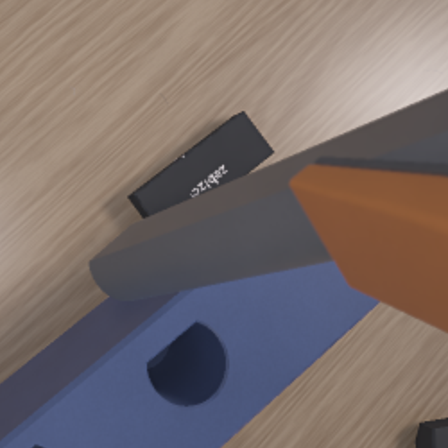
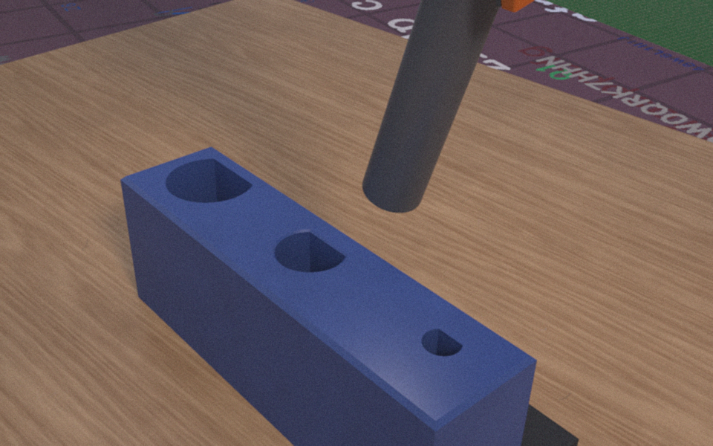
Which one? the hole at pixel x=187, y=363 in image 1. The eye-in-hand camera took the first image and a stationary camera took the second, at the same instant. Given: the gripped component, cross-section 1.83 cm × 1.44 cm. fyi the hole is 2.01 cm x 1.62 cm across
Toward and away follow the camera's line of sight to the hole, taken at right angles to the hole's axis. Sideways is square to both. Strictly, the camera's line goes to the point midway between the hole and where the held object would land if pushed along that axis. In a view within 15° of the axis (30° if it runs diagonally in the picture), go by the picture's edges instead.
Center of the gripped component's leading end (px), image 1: (124, 260)
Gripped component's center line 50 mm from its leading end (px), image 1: (276, 210)
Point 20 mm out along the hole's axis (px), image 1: (221, 382)
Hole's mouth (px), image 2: (310, 249)
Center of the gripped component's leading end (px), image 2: (392, 190)
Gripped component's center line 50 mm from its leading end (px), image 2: (442, 51)
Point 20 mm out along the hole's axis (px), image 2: (309, 188)
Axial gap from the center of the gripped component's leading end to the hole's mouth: 8.3 mm
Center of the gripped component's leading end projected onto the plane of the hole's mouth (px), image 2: (390, 214)
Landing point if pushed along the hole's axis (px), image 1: (115, 259)
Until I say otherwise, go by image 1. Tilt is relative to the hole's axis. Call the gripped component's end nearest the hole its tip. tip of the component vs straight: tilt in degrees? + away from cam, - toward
-10°
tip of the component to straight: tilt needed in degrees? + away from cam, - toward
+10°
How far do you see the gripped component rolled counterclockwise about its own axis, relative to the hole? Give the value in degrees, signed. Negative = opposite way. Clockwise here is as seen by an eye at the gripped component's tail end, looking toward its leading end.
0
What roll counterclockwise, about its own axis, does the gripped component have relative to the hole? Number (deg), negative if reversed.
0
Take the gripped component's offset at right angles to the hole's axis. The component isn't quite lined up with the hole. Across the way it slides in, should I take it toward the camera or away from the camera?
away
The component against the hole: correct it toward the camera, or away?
away
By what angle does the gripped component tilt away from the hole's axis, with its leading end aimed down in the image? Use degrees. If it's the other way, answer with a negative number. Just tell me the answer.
+15
